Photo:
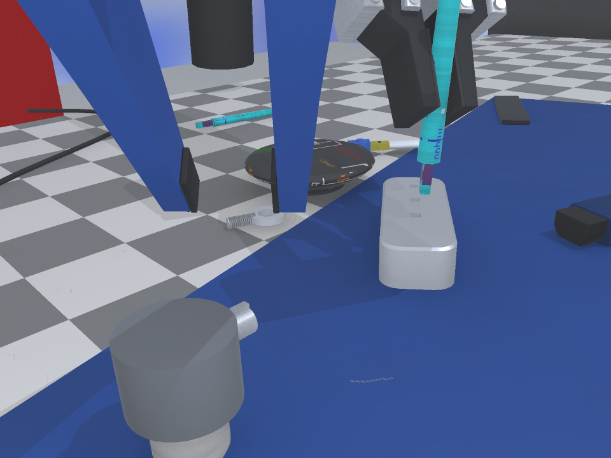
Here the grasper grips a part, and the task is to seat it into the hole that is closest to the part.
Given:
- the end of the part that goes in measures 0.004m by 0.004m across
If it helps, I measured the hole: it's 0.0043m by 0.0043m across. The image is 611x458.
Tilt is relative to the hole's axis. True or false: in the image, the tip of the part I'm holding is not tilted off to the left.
False

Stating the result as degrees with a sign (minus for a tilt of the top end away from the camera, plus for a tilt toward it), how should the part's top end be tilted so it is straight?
-4°

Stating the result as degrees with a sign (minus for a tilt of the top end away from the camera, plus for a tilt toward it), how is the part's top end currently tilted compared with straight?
+4°

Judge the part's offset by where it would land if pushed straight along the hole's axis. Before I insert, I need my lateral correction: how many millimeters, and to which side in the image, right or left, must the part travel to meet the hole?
3.1 mm, left

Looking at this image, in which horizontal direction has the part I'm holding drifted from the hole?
To the right.

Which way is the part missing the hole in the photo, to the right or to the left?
It's missing it to the right.
